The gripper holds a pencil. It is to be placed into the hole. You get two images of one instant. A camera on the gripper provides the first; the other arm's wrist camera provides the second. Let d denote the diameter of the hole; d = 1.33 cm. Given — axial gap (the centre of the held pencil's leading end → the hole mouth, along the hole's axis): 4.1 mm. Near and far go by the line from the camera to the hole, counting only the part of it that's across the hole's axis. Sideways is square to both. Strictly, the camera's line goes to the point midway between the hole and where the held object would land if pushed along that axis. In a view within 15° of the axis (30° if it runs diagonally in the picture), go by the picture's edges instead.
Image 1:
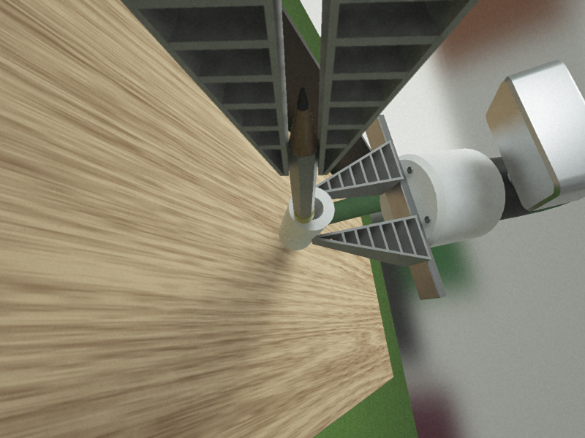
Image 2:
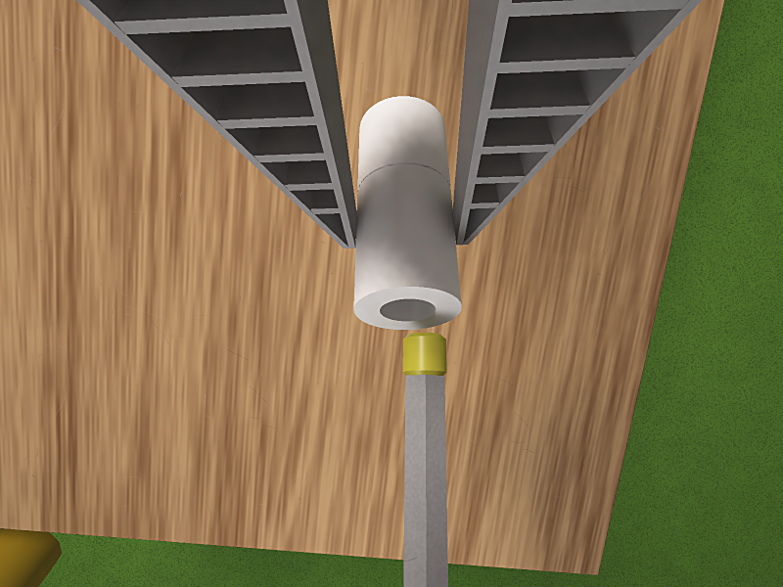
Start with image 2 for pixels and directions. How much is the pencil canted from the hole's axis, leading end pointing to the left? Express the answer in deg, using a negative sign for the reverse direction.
-2
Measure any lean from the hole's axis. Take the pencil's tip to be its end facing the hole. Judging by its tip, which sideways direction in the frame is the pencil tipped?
Right
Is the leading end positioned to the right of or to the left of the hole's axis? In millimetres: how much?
right, 4 mm
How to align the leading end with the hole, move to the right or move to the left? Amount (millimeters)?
left, 4 mm
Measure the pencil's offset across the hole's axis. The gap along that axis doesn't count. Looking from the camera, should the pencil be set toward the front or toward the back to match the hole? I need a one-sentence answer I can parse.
It should be set toward the front.
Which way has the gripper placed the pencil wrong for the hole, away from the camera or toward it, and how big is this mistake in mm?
Away from the camera, 6 mm.
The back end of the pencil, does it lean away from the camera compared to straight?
Yes
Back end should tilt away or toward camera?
toward
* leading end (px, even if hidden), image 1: [303, 214]
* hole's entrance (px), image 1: [311, 207]
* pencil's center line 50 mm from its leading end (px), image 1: [303, 175]
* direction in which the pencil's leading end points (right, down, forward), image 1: [0.03, 0.29, 0.96]
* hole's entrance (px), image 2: [407, 310]
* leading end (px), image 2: [424, 335]
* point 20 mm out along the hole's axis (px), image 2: [410, 396]
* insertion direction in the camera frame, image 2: [-0.02, -0.89, 0.45]
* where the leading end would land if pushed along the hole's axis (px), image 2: [423, 320]
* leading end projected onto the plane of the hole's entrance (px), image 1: [302, 216]
